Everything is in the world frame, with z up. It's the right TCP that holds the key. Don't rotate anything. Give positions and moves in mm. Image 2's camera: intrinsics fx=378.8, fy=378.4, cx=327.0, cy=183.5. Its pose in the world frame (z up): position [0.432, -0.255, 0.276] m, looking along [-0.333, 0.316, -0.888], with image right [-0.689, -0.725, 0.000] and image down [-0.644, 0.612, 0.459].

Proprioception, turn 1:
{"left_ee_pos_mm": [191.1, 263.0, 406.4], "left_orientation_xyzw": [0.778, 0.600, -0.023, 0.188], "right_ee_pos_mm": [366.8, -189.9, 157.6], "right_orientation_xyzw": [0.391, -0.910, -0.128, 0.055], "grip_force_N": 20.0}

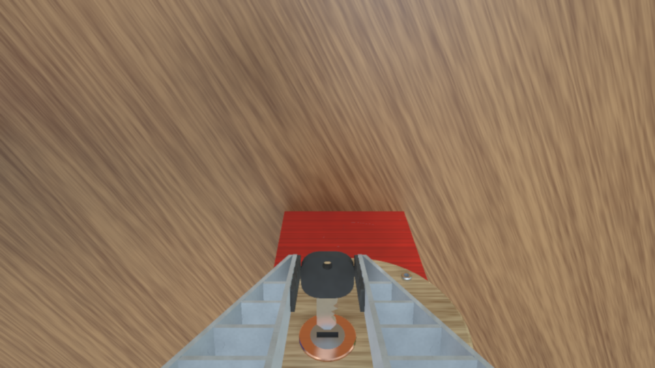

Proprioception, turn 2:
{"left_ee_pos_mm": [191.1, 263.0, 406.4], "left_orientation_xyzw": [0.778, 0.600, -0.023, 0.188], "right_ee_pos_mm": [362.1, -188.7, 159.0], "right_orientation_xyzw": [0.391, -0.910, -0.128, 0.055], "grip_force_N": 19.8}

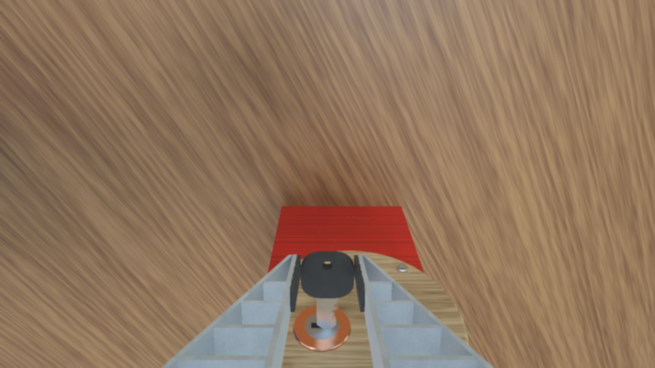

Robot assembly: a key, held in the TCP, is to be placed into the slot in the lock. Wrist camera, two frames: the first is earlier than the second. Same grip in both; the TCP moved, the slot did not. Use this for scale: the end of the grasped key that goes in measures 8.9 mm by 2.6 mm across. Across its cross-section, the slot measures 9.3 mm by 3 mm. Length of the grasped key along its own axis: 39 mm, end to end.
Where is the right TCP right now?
[362.1, -188.7, 159.0]
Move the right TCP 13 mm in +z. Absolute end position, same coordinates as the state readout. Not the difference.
[362.1, -188.7, 172.0]
